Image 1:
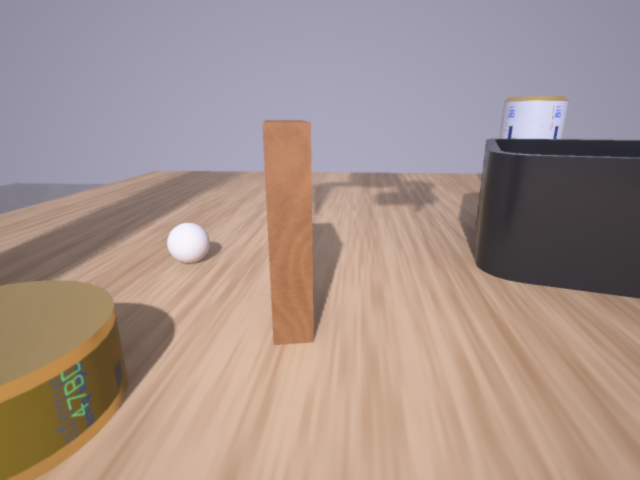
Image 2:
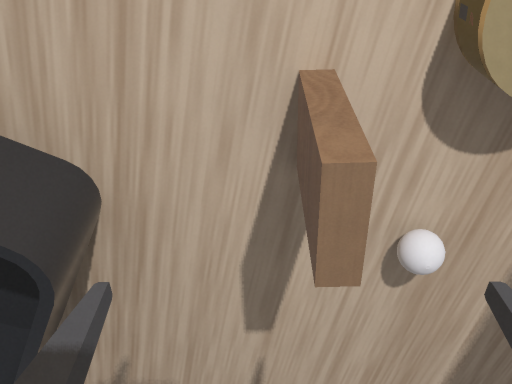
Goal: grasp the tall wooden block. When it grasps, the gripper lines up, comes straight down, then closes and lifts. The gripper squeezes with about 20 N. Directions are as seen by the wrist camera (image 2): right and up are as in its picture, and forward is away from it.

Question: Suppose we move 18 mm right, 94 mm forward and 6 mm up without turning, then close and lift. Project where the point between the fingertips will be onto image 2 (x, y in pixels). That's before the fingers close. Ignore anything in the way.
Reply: (319, 229)

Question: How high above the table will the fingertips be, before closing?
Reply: 80 mm

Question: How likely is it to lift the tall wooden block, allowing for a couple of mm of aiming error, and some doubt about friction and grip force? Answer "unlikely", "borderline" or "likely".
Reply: likely
